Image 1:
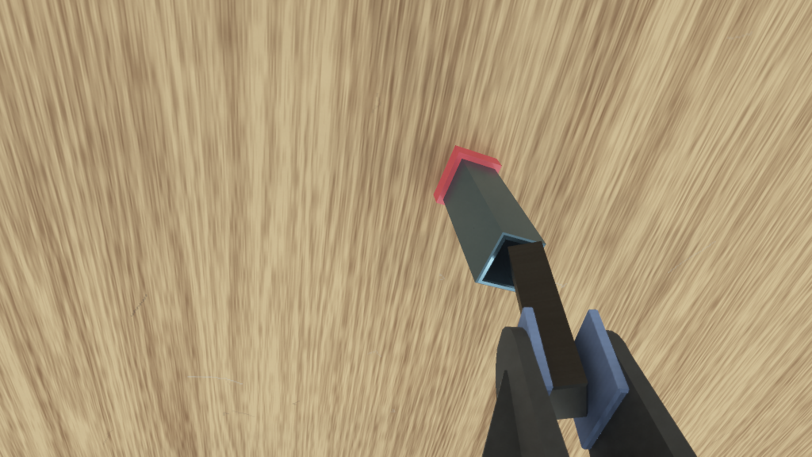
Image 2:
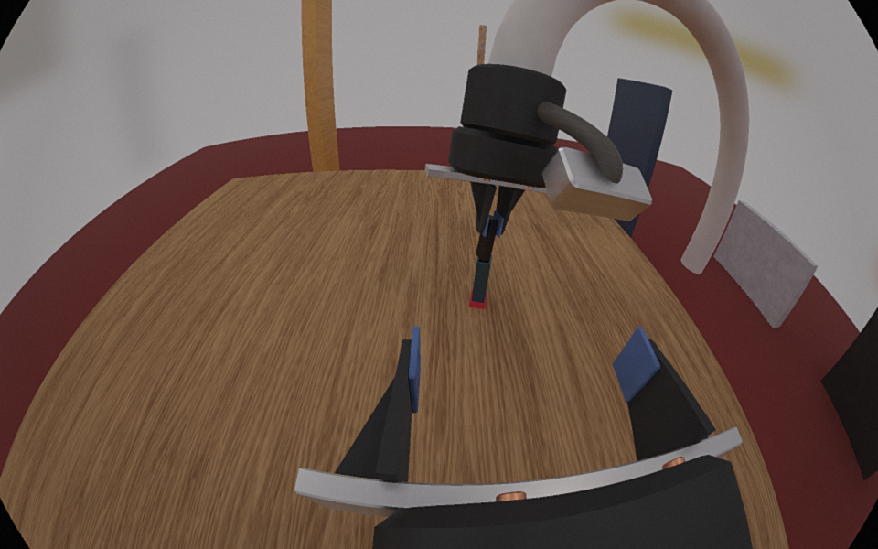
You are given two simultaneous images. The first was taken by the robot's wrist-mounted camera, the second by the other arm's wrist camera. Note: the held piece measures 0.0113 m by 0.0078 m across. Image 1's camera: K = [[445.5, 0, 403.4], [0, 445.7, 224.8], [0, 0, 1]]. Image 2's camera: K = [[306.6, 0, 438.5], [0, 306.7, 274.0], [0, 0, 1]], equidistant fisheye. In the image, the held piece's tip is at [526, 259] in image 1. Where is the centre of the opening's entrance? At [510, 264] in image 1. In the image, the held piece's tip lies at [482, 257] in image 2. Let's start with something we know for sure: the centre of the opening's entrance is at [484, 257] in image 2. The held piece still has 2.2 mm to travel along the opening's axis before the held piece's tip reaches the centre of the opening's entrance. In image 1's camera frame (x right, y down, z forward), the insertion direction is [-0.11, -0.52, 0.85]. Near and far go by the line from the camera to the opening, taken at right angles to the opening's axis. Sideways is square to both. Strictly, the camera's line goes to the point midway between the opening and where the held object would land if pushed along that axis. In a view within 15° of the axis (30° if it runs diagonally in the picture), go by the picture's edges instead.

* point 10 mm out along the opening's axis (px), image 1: [524, 290]
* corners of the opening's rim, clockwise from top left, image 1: [506, 240], [537, 248], [514, 287], [483, 280]
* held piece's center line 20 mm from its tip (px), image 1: [544, 327]
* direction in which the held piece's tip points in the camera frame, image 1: [0.02, -0.64, 0.77]
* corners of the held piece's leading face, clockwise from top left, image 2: [475, 255], [483, 254], [489, 260], [482, 261]
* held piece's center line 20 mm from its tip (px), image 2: [487, 236]
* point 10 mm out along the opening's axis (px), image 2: [486, 248]
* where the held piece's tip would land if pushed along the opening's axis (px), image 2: [482, 259]
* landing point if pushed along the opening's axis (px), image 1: [523, 254]

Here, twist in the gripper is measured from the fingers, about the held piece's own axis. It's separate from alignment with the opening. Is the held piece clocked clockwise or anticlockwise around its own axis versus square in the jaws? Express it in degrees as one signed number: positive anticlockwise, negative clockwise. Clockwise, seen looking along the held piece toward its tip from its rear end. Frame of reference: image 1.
16

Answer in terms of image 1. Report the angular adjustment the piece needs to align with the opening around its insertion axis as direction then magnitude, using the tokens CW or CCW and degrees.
CW 35

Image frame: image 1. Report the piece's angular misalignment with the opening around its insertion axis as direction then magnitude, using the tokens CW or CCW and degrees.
CCW 35

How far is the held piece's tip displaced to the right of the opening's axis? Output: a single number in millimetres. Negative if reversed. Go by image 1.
4

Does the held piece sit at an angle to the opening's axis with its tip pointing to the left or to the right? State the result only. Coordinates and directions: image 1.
right

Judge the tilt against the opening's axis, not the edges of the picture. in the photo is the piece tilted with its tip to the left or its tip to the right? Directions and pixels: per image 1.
right

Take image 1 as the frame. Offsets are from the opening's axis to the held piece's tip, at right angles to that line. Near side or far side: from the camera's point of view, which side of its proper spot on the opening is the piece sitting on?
Near side

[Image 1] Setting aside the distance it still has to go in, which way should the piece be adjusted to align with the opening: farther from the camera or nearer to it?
Farther

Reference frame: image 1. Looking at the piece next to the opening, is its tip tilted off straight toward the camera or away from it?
Its tip is tilted off toward the camera.

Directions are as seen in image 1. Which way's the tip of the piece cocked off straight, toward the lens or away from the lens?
Toward
